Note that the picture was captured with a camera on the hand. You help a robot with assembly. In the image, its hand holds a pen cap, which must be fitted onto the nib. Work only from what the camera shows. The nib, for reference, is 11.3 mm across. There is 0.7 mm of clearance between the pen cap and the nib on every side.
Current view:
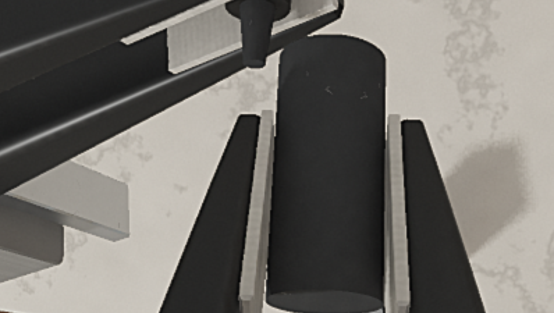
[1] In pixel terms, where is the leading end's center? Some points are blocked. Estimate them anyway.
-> (332, 59)
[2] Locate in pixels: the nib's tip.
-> (254, 64)
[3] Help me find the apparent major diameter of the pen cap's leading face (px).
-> 107 px
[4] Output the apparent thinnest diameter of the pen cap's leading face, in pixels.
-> 50 px
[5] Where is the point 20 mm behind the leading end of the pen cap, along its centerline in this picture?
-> (328, 191)
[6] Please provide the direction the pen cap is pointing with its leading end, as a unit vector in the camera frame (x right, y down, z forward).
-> [0.04, -0.93, 0.35]
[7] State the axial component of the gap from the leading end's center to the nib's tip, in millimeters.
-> 2.1 mm
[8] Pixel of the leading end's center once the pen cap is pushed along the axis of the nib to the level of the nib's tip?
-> (333, 45)
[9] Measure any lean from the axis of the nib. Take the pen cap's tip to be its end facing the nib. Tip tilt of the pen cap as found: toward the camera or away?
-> As found, the tip is tilted 3° away from the camera.
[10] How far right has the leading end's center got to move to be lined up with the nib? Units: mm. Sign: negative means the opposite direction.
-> -11.4
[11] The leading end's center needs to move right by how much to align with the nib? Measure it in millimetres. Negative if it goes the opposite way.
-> -11.4
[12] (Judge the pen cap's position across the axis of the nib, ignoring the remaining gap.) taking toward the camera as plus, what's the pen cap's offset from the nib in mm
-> +7.7 mm
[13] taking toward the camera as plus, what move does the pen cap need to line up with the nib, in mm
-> -7.7 mm
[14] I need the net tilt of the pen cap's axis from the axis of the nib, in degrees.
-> 3 degrees
